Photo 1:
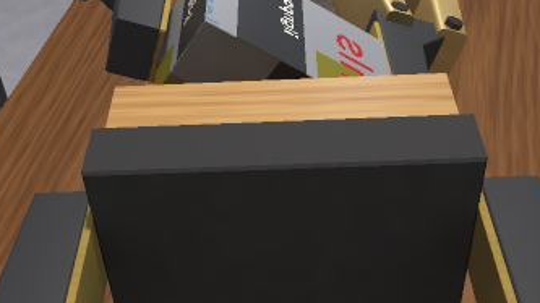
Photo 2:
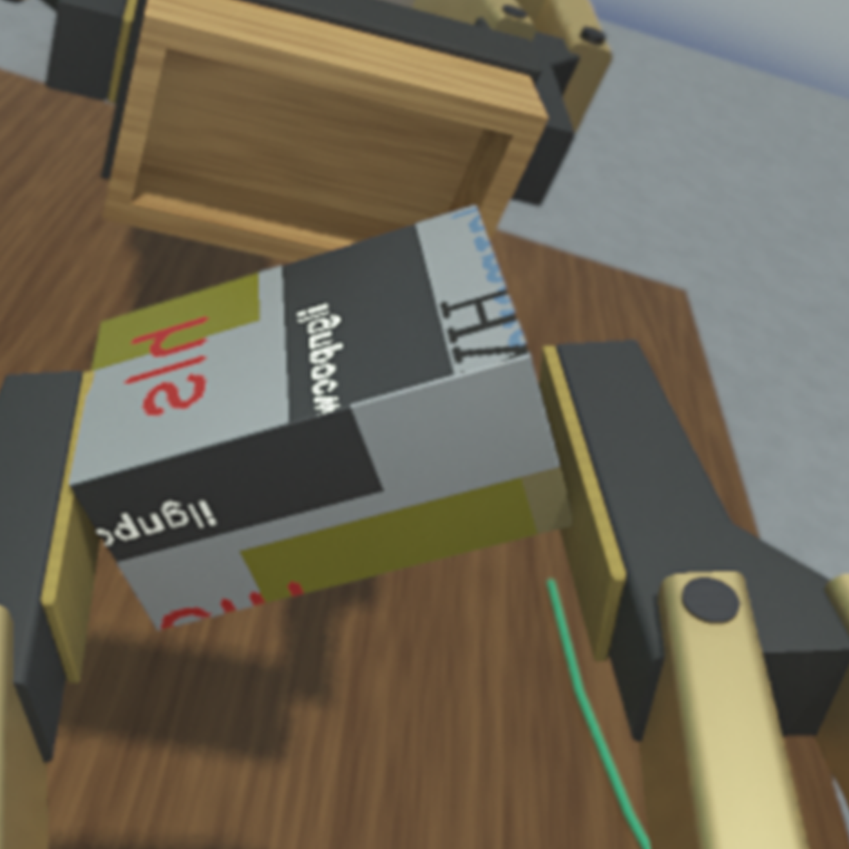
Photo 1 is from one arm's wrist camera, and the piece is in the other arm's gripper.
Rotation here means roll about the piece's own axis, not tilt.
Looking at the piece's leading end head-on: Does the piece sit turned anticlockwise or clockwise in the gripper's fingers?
Clockwise
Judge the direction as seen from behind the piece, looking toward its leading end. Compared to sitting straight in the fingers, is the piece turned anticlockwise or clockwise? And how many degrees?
15.4° anticlockwise
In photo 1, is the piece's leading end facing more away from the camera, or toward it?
Toward
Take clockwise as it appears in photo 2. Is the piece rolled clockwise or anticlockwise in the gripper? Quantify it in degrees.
15.4° anticlockwise
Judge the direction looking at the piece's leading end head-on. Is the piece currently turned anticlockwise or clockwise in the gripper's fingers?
Clockwise
